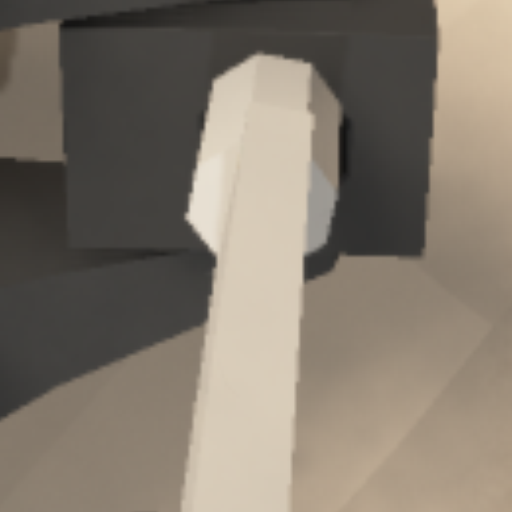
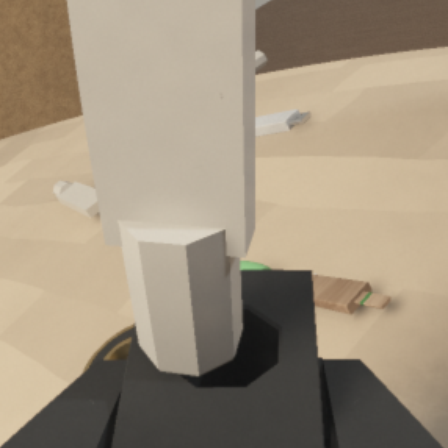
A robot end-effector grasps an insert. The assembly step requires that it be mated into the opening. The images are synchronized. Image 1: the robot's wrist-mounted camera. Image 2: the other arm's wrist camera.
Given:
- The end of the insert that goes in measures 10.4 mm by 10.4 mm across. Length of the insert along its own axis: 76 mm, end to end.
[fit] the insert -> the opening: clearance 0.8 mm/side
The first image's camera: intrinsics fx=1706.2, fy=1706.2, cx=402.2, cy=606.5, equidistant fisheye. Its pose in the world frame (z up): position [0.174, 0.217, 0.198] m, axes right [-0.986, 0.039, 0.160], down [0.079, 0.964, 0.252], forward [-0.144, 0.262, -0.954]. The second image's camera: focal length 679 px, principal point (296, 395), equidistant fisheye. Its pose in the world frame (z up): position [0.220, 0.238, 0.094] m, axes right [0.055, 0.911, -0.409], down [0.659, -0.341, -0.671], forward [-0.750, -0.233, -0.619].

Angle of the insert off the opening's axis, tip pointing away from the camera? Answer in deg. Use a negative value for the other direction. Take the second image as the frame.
0
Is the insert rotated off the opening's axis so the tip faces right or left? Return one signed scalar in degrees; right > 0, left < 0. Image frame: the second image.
0
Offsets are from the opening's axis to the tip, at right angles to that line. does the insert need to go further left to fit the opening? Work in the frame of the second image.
no
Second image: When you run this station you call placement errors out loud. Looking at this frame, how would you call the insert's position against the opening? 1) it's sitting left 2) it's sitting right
1
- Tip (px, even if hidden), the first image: (272, 112)
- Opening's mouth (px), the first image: (274, 146)
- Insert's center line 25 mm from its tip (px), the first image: (255, 258)
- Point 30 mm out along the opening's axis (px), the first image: (255, 333)
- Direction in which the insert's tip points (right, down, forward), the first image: [-0.02, -0.65, 0.76]
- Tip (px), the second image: (191, 340)
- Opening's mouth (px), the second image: (223, 343)
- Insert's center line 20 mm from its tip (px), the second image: (175, 180)
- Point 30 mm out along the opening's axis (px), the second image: (210, 83)
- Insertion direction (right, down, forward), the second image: [-0.03, 0.65, 0.76]
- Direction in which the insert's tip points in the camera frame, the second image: [-0.03, 0.65, 0.76]
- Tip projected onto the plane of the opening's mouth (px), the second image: (192, 345)
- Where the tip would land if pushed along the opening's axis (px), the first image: (272, 109)
